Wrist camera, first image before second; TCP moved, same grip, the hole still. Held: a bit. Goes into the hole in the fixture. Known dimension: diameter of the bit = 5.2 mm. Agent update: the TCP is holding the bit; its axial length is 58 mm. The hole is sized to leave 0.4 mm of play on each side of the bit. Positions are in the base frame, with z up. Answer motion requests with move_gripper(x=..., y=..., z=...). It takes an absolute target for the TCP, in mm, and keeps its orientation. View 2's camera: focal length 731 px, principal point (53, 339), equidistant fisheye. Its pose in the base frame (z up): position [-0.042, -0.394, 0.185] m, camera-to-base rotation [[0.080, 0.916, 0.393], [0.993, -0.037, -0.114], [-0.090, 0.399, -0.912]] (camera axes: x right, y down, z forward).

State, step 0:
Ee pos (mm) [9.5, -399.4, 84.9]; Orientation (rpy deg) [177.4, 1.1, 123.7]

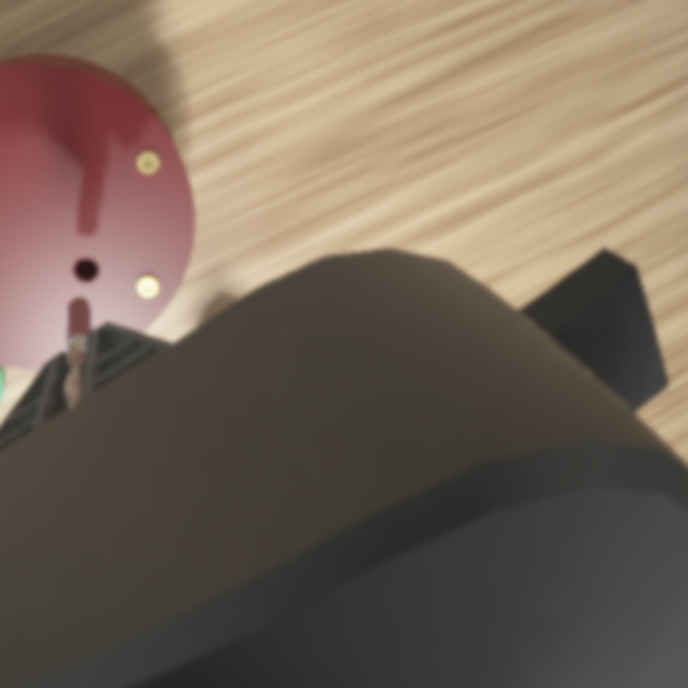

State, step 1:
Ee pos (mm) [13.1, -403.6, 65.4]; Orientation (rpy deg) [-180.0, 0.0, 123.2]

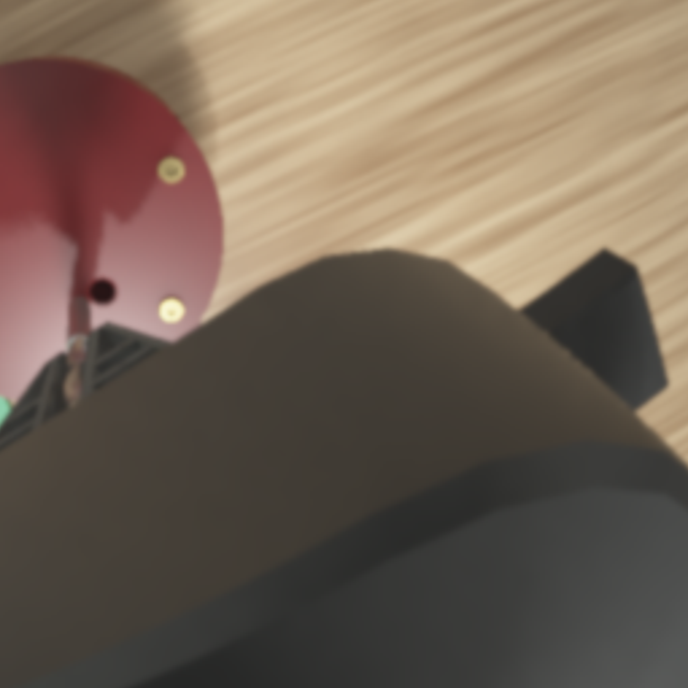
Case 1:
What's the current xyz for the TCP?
[13.1, -403.6, 65.4]
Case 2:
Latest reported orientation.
[-180.0, 0.0, 123.2]
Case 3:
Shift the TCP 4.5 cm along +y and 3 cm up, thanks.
move_gripper(x=13.1, y=-358.6, z=95.4)
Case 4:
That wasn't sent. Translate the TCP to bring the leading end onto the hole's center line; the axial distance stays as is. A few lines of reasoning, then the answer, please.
Now at [13.1, -403.6, 65.4]
Move by [-2.7, 5.2, 0.0]
x: 13.1 - 2.7 = 10.4
y: -403.6 + 5.2 = -398.4
z: 65.4 + 0.0 = 65.4
Answer: move_gripper(x=10.4, y=-398.4, z=65.4)
